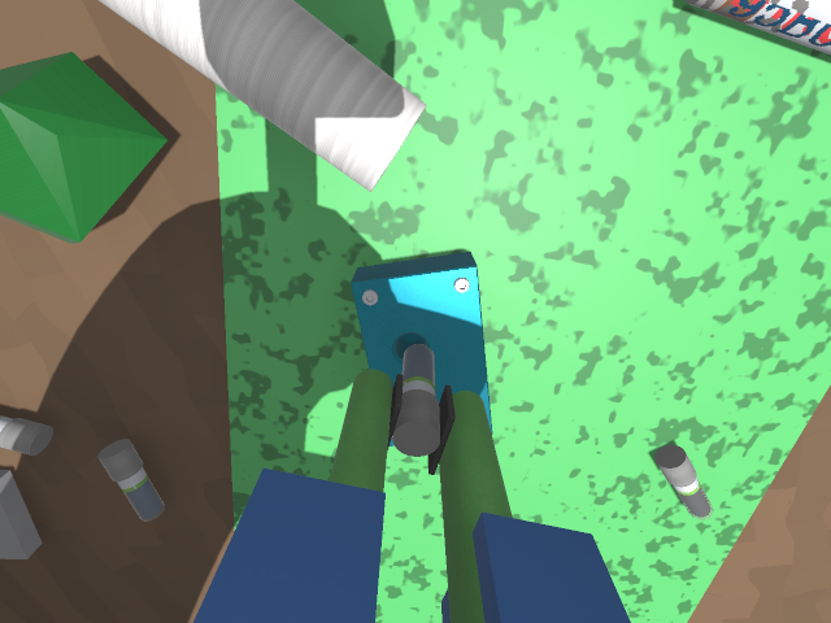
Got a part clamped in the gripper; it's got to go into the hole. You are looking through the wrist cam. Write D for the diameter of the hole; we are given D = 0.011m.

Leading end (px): (418, 355)
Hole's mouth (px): (411, 349)
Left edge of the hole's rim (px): (394, 349)
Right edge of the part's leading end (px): (432, 355)
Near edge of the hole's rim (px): (411, 335)
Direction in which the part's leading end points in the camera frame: [0.02, -0.47, 0.88]
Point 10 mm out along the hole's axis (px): (410, 364)
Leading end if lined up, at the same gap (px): (410, 359)
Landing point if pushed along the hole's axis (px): (418, 345)
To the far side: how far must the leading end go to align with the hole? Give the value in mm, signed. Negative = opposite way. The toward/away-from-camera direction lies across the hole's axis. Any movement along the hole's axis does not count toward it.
2
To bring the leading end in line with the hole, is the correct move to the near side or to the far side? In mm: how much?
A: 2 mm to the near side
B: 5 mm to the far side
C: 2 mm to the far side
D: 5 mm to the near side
C
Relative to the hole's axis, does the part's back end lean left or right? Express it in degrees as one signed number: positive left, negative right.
1
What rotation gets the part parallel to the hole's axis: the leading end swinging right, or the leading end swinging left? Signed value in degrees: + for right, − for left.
-1
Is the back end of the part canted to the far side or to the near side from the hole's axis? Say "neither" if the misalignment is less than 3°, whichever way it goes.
Far side
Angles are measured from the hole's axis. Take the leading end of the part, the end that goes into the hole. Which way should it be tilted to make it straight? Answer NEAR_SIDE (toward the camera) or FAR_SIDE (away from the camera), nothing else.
FAR_SIDE
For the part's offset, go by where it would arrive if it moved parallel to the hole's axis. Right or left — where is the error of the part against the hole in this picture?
Right
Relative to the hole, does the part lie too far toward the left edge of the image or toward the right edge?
It lies too far toward the right edge.
